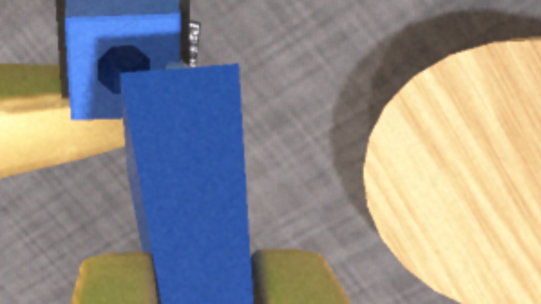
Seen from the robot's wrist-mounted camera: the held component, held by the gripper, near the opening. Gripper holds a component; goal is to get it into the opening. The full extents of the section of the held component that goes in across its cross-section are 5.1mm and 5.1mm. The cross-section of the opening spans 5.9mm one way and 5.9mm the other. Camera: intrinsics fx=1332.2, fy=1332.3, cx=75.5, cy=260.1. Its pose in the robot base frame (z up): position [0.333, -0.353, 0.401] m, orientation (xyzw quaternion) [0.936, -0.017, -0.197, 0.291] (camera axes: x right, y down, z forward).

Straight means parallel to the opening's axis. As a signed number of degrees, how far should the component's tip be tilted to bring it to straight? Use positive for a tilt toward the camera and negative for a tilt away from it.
-18.6°
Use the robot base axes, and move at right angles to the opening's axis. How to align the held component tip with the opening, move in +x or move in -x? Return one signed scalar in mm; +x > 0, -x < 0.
-5
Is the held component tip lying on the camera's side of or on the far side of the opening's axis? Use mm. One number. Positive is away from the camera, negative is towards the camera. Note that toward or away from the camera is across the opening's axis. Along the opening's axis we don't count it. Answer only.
-1
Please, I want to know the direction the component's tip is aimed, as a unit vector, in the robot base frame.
[-0.34, 0.32, -0.88]
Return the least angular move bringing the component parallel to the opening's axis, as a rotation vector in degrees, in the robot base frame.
[-18, -1, 6]
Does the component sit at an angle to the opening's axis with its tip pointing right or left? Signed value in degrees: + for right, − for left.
-2.6
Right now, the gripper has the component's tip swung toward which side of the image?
Left
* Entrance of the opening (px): (124, 70)
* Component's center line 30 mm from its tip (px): (202, 291)
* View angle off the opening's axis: 25.0°
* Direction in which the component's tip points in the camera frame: [-0.04, -0.78, 0.62]
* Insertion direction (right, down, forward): [0.03, -0.55, 0.84]
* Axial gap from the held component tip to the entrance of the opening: 3 mm
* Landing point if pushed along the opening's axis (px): (173, 62)
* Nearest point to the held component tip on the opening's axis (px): (124, 80)
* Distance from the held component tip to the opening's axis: 6 mm
